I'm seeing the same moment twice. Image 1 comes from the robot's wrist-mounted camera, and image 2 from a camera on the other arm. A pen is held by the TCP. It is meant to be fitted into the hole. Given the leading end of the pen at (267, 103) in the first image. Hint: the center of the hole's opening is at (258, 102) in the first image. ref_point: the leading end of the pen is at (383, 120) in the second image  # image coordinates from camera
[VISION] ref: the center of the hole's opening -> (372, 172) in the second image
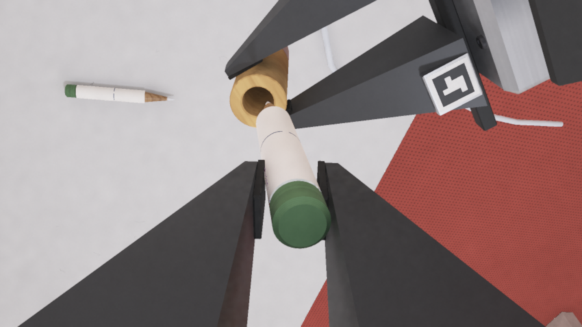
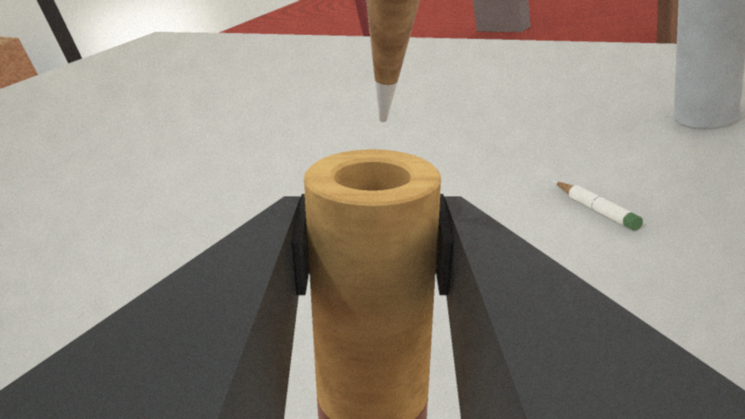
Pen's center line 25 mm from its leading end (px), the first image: (273, 124)
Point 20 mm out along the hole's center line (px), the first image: (253, 125)
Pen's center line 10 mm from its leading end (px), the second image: (388, 51)
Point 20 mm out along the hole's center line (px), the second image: (372, 41)
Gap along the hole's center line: 10 mm
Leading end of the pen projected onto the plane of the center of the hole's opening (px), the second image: (382, 188)
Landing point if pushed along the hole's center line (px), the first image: (269, 92)

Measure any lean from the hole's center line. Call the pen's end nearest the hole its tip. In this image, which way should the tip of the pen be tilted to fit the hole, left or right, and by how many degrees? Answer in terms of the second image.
Right, 4 degrees

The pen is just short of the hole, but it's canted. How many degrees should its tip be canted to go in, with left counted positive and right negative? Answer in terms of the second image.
-4°

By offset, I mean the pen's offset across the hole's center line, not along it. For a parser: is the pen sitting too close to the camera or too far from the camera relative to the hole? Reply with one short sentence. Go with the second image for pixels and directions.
It is too close to the camera.

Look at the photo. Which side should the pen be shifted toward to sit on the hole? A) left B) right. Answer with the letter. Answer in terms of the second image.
A

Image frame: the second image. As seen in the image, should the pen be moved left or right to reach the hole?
Left

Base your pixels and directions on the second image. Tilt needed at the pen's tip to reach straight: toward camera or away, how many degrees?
Toward, 10°

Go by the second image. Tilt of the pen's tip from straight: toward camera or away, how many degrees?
Away, 10°
